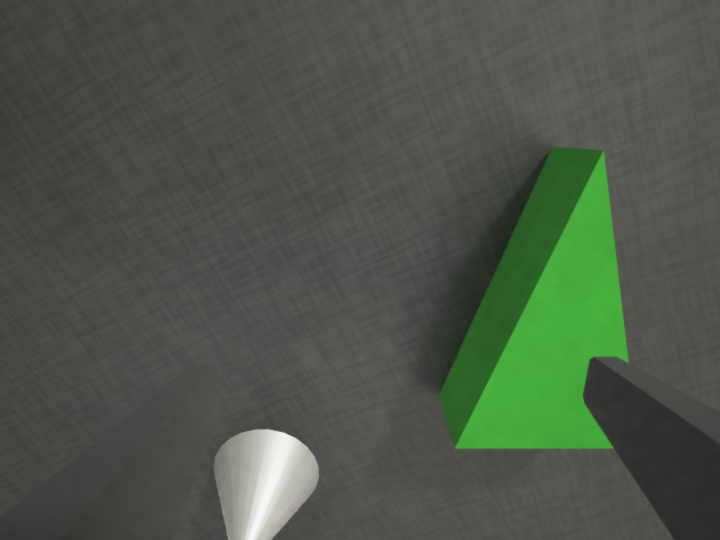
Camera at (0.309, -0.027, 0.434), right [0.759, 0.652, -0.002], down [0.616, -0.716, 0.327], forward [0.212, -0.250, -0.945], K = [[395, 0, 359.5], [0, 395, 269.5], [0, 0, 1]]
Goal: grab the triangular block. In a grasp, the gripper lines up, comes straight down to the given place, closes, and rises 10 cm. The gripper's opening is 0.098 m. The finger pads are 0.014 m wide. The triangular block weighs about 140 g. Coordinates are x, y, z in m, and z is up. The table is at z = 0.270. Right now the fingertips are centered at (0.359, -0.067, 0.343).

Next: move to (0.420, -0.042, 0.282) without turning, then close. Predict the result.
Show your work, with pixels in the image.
Open fingertips: (417, 340) and (645, 335)
Their height above the table: 0.012 m
Way in: clear.
The fingers overlap it by 0.023 m from their tips.
Width at the pads: 0.056 m
Once gripped, the pads press on it about 20° from head-on.
Weight: about 140 g
Center of mass: (542, 342), 0.001 m horizontally from the middle of where it's gripped
The pads can hold that.
Answer: It's held firmly, and lifts cleanly.

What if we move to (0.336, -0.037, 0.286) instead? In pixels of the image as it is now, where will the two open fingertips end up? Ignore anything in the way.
(264, 206) and (527, 200)

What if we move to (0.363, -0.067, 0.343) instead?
(234, 394) and (596, 387)

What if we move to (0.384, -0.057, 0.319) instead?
(324, 363) and (619, 357)

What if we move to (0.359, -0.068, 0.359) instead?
(194, 429) and (621, 421)
